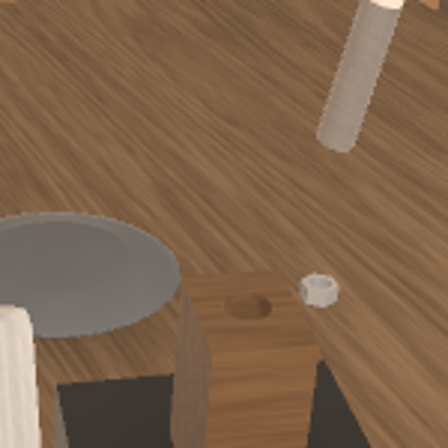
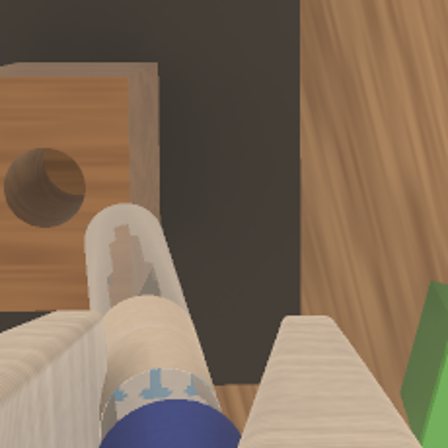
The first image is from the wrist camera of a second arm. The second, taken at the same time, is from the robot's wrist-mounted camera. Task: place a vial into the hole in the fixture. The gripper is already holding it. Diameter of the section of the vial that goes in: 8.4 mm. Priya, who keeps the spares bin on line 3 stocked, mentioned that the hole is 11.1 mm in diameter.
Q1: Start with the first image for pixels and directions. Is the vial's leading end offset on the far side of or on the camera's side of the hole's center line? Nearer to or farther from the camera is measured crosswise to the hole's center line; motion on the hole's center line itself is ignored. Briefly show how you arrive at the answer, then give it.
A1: The first image: tip at [333, 142], hole at [247, 306]
The second image: tip at [123, 239], hole at [44, 187]
Let g be the gap along the axis, d the offset away from the first image's camera, and s the offset to the right in the first image
s ≈ 14.6 mm
In the first image it looks 36.4 mm out along the axis: 0.85 g + 0.52 d - 0.02 s = 36.4
In the second image it looks -3.0 mm out along the axis: 0.22 g - 0.82 d - 0.53 s = -3.0
Solving: g = 40.1 mm, d = 5.0 mm
Final answer: Far side
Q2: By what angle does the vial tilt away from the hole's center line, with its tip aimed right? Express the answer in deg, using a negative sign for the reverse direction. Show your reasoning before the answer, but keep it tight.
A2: Tip at [333, 142]
30 mm back along its center line: [376, 16]
If it were straight, that would be at [350, 10]
The difference has a component of 26.8 px right
At about 4.86 px/mm, that's 26.8 / 4.86 = 5.5 mm
Its back end leans asin(5.5 / 30) = 11° that way, so its tip points left
Final answer: -11
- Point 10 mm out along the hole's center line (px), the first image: [251, 267]
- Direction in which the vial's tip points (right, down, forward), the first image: [-0.31, 0.86, 0.39]
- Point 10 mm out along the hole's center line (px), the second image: [30, 198]
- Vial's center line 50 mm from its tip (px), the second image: [160, 421]
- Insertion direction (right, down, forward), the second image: [-0.05, -0.10, 0.99]
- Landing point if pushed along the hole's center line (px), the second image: [158, 186]
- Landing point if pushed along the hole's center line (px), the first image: [313, 301]
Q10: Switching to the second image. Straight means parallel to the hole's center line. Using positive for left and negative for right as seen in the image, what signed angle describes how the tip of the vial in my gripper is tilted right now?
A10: 10°
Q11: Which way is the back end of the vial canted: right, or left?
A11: It's canted right.
